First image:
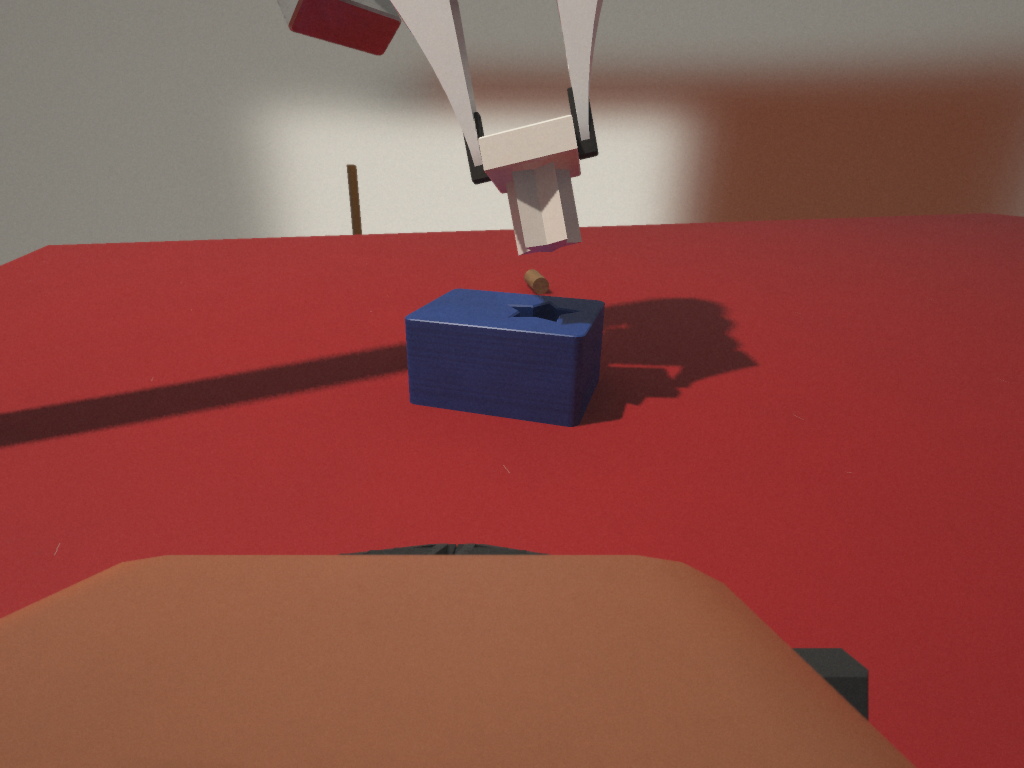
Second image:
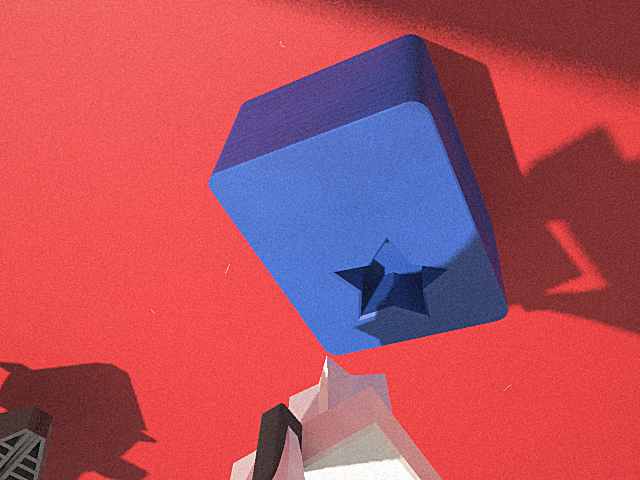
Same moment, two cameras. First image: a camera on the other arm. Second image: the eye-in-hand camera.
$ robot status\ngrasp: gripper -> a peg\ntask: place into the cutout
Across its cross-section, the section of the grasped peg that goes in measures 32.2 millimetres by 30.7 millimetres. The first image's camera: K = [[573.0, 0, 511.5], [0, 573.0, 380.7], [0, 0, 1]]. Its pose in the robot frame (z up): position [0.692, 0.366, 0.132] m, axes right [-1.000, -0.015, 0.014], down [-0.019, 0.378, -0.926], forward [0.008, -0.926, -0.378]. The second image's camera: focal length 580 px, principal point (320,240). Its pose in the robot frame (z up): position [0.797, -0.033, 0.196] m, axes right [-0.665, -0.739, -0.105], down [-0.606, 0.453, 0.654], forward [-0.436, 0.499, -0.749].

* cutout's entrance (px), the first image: (540,310)
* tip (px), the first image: (549,247)
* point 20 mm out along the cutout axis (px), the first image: (542,274)
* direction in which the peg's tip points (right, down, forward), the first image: [0.18, 0.98, 0.06]
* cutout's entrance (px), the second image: (391,285)
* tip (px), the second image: (341,398)
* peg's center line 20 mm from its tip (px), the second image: (343,439)
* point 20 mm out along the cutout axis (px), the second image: (390,328)
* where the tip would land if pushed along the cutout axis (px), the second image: (349,312)
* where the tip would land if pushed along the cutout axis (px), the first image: (546,321)
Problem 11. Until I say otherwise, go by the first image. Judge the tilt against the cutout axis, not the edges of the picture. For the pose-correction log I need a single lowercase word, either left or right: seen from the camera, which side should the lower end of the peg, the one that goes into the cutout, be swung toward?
left
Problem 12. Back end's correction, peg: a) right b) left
a
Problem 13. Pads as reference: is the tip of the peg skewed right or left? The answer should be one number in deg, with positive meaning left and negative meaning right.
0
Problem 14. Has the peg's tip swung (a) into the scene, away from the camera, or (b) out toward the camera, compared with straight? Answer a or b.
b
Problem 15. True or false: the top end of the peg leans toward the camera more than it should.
False
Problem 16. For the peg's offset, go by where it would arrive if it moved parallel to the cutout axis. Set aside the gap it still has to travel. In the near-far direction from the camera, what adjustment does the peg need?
Move it farther from the camera.
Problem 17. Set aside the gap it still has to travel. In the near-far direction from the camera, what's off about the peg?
It's too near the camera.
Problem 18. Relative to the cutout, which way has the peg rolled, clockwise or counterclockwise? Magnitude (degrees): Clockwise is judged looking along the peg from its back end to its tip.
9° counterclockwise
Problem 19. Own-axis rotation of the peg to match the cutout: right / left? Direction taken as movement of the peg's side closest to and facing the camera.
left
